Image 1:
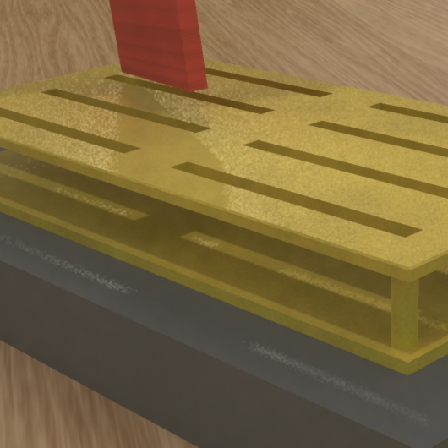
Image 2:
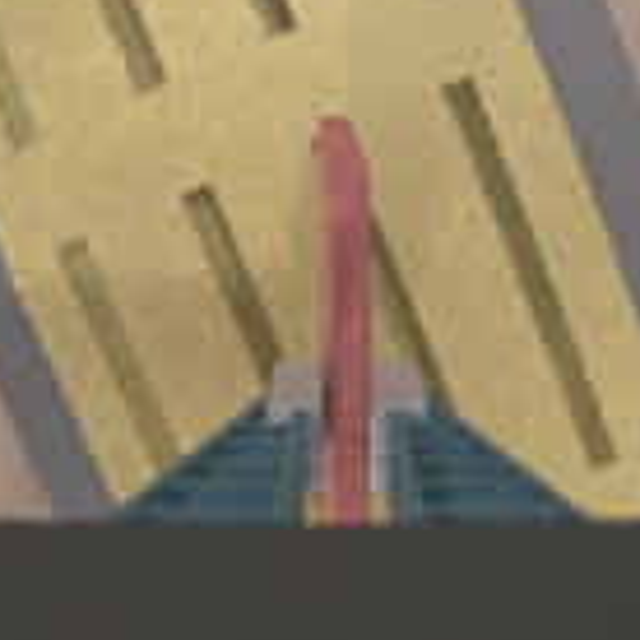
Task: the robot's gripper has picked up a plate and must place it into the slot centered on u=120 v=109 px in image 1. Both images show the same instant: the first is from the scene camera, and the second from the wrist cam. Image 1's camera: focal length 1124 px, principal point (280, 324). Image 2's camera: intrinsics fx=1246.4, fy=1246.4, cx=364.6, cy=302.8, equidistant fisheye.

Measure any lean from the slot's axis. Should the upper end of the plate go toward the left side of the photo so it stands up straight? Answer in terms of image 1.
No
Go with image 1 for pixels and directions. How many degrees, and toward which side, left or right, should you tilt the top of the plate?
4.4 degrees, right
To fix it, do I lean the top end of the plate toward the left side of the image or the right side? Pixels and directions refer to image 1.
Right side
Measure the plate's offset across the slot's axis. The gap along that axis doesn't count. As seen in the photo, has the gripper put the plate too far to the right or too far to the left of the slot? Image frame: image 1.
It has put it too far to the right.
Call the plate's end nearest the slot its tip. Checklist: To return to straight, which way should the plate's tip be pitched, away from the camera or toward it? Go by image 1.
The tip should be pitched 6.2° away from the camera.
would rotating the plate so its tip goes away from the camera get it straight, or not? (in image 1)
yes
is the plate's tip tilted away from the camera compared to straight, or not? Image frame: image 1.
no
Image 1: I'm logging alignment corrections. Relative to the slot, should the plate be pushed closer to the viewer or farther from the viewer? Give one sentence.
It should be pushed closer to the viewer.
